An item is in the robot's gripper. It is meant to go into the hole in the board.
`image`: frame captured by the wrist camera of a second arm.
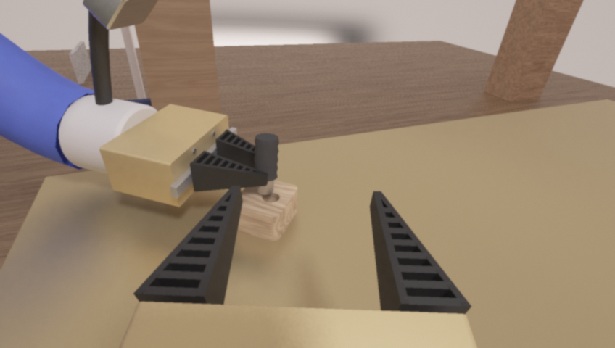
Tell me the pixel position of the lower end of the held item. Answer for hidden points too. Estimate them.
(265, 191)
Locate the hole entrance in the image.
(270, 196)
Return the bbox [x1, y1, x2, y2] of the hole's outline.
[262, 191, 279, 201]
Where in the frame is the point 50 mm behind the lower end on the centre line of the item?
(266, 140)
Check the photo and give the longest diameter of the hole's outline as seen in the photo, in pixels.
17 px
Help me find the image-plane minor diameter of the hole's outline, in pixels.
10 px
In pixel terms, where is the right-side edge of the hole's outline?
(279, 196)
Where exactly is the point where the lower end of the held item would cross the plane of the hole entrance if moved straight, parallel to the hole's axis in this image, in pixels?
(265, 194)
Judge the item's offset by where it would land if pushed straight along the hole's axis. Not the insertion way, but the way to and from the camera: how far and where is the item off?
4.2 mm too far from the camera
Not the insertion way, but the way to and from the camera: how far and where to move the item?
4.2 mm closer to the camera
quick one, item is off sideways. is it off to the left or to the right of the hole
to the left
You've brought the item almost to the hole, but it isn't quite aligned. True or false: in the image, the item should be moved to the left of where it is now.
False
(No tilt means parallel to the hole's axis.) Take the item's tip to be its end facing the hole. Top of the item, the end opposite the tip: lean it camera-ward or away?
Camera-ward
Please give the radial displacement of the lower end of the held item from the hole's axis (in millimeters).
6.5 mm
